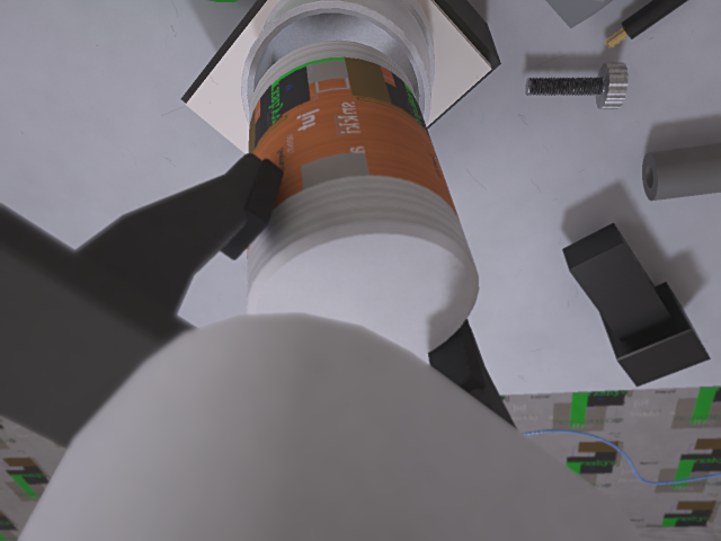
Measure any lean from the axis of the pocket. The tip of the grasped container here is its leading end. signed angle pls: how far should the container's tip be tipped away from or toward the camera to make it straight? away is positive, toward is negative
+5.9°
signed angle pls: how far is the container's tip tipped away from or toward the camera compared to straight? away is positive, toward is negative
-5.9°
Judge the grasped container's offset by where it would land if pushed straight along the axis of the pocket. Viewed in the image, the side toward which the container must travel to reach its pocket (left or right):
Left
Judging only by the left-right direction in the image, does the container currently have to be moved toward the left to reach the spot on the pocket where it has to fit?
Yes
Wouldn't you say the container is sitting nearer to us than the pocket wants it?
Yes
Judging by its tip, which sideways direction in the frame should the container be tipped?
Right
